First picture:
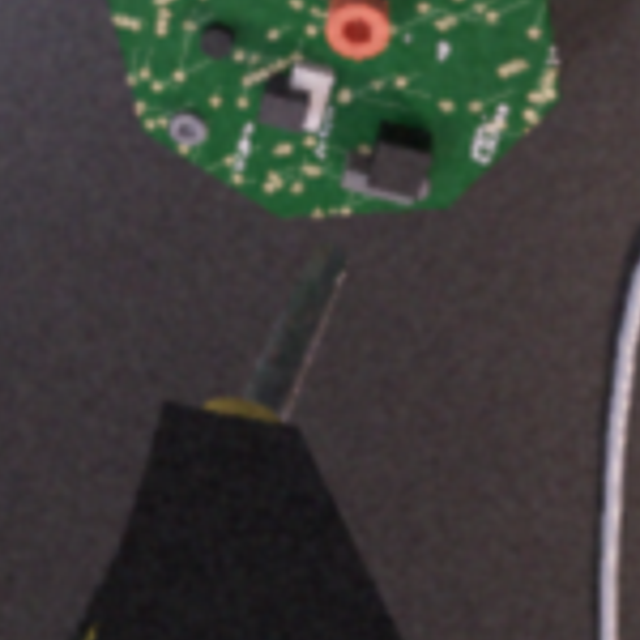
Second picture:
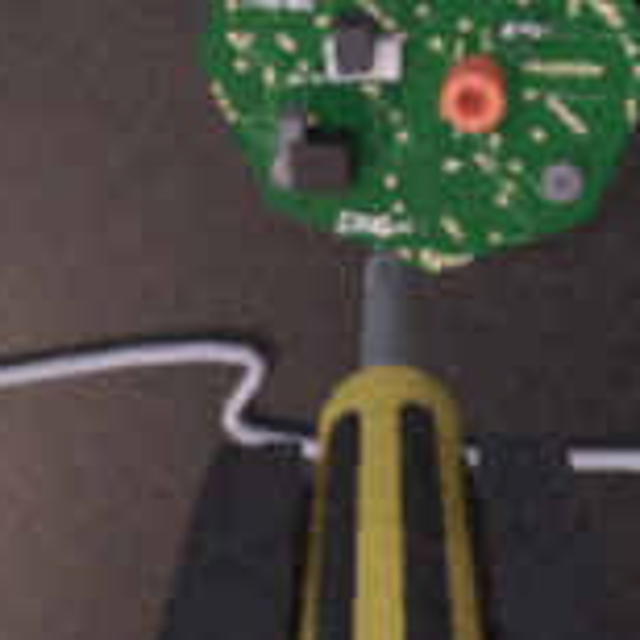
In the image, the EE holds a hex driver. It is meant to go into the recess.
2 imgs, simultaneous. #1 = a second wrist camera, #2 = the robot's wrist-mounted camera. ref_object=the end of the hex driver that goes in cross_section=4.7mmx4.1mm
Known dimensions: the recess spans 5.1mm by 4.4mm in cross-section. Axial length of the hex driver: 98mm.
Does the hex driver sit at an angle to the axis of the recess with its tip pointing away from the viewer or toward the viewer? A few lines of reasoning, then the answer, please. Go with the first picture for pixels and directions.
Tip at (330, 258)
30 mm back along its center line: (267, 401)
If it were straight, that would be at (313, 455)
The difference has a component of 38.9 px toward the viewer
At about 7.08 px/mm, that's 38.9 / 7.08 = 5.5 mm
Its back end leans asin(5.5 / 30) = 11° that way, so its tip points away from the viewer
Final answer: Away

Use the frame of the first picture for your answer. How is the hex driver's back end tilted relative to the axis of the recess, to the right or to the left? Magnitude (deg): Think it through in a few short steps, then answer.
Tip at (330, 258)
30 mm back along its center line: (267, 401)
If it were straight, that would be at (313, 455)
The difference has a component of 50.2 px to the left
At about 10.12 px/mm, that's 50.2 / 10.12 = 5.0 mm
Its back end leans asin(5.0 / 30) = 10° that way, so its tip points to the right
Final answer: 10° left

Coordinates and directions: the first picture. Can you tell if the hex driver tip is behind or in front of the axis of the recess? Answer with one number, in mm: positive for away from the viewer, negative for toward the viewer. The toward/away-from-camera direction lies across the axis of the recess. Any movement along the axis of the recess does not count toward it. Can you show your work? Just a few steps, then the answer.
The first picture: tip at (330, 258), recess at (357, 31)
The second picture: tip at (387, 265), recess at (472, 102)
Let g be the gap along the axis, d the offset away from the first picture's camera, and s the offset to the right in the first picture
s ≈ -1.1 mm
In the first picture it looks 27.5 mm out along the axis: 0.52 g + 0.85 d = 27.5
In the second picture it looks -5.9 mm across the axis (right is positive): -0.94 d + 0.35 s = -5.9
Solving: g = 43.3 mm, d = 5.9 mm
Final answer: 5.9

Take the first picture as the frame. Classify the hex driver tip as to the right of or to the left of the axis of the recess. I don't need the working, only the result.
Left

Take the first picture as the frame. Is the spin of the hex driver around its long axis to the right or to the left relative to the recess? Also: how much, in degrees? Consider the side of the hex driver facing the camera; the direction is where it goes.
Can't tell exactly from this view: somewhere between 18° left and 12° right. A closer look or another angle would help.

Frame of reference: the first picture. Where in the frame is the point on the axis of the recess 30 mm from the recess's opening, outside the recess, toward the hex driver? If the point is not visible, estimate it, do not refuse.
(348, 155)

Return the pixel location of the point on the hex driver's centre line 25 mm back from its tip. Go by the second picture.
(388, 363)

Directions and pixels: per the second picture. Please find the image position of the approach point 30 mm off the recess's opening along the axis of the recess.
(451, 209)

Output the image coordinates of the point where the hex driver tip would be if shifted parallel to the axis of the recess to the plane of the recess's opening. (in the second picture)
(431, 100)

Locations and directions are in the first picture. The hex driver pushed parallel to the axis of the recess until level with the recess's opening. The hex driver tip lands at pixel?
(346, 64)
